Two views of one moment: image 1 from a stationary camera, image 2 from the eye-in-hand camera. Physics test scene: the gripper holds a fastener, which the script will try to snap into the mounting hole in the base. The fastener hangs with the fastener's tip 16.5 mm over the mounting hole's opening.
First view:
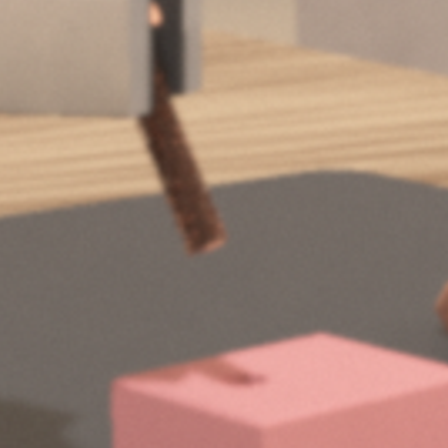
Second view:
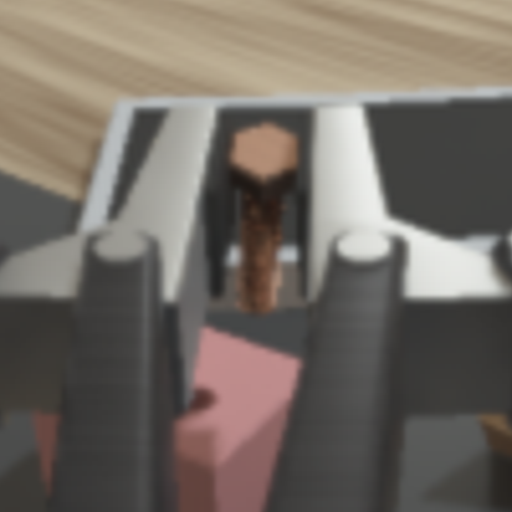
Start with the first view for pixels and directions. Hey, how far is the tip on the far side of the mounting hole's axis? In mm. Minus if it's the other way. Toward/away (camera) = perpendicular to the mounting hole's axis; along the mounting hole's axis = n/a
-8
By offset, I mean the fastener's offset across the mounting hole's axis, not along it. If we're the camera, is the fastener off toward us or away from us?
toward us
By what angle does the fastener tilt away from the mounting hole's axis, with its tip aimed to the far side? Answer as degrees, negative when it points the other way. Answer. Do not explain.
-1
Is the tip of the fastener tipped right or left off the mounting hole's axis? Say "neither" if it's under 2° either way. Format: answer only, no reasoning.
Right
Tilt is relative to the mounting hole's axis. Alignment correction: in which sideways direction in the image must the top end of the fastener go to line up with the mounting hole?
Right
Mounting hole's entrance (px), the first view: x=243, y=379
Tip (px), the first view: x=207, y=246
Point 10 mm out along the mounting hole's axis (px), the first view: x=242, y=289
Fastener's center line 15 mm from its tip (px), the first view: x=156, y=116
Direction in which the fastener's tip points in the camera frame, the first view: [0.36, 0.93, 0.06]
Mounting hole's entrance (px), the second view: x=196, y=398
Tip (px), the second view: x=256, y=300
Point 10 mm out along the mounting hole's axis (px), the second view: x=190, y=338
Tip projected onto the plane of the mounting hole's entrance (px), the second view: x=263, y=403
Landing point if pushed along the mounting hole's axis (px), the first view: x=209, y=398
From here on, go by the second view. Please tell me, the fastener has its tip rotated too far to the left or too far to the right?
Too far to the left.
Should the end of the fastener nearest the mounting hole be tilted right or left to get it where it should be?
right
